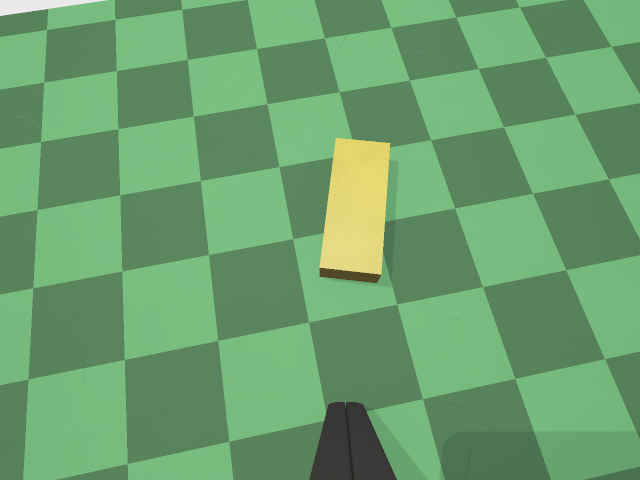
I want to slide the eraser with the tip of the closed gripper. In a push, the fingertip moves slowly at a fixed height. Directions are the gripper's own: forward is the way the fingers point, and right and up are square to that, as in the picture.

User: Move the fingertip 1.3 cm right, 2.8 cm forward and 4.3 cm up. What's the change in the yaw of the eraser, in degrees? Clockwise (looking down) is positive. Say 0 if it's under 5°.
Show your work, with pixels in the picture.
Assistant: The push goes from [345, 410] to [377, 249].
In the picture, it goes mostly up.
The center of mass is at [355, 208].
The push's line passes right of the center of mass.
Pushing up, right of the center of mass, turns it counterclockwise.
Answer: -11
